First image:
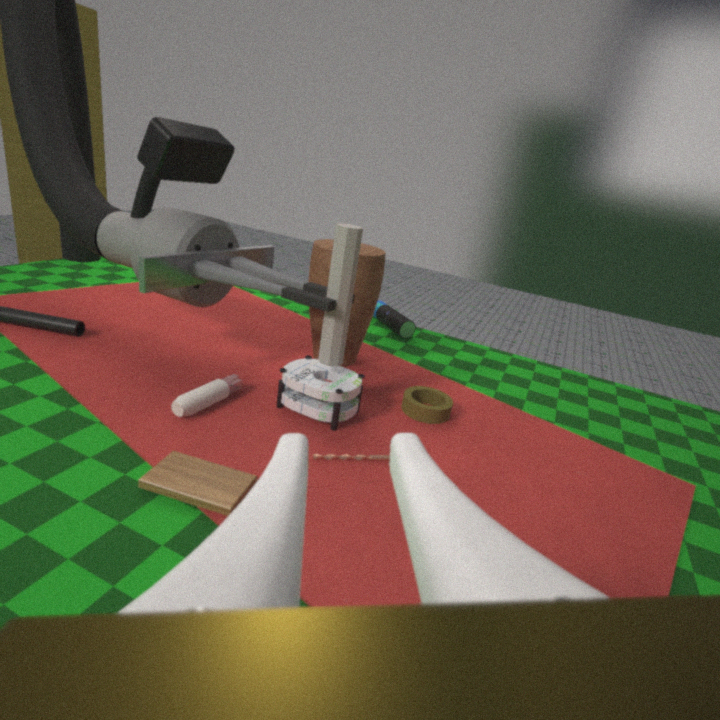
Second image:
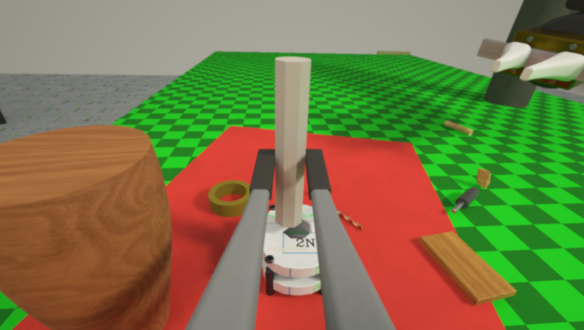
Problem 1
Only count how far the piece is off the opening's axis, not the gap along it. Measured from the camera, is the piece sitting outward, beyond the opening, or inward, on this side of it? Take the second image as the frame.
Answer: Inward

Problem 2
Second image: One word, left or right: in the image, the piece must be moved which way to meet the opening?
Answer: right
